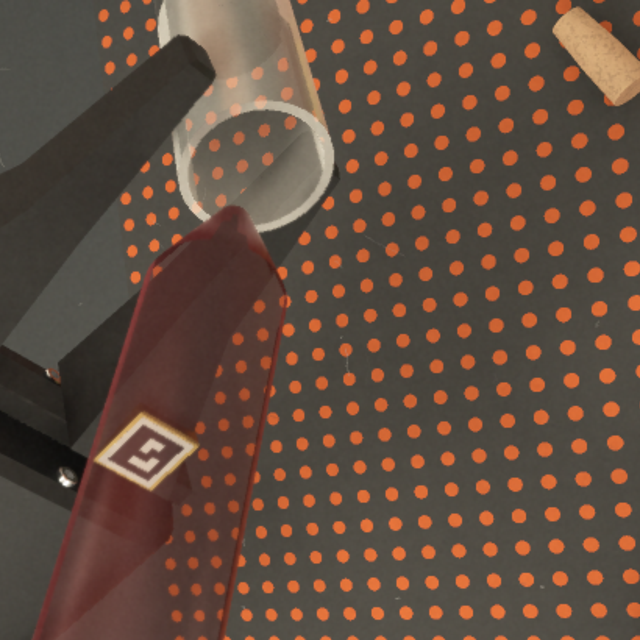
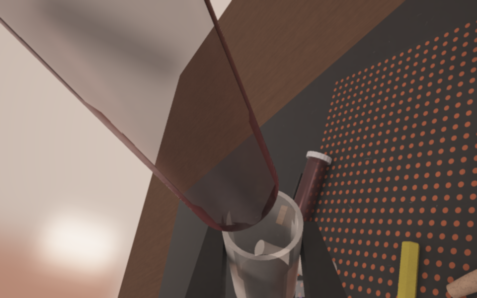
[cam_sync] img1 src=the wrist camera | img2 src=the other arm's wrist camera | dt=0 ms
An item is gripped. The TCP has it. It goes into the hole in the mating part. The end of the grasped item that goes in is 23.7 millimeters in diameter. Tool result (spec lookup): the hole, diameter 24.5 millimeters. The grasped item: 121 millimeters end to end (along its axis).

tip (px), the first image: (233, 219)
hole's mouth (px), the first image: (255, 170)
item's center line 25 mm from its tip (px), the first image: (210, 312)
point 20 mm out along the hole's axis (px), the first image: (270, 237)
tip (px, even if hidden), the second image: (252, 215)
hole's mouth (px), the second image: (261, 221)
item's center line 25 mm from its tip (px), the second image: (230, 182)
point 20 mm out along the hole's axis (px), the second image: (260, 188)
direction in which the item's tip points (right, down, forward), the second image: [0.25, 0.49, 0.84]
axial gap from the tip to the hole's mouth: 12.1 mm
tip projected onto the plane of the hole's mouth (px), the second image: (253, 234)
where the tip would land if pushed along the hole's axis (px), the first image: (226, 179)

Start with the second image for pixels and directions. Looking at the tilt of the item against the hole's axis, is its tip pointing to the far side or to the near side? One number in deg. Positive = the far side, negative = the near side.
10

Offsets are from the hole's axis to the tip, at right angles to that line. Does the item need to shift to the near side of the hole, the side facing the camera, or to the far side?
far

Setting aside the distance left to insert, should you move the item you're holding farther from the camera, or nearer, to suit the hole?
Farther

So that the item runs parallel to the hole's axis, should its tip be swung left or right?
left

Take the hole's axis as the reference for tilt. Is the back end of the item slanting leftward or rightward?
It slants leftward.

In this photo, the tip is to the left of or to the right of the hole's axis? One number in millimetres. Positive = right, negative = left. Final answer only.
-3.0

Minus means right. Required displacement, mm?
-3.0 mm

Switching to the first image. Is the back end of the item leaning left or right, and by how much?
Left, 15°

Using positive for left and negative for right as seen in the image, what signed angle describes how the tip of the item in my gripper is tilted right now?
-15°
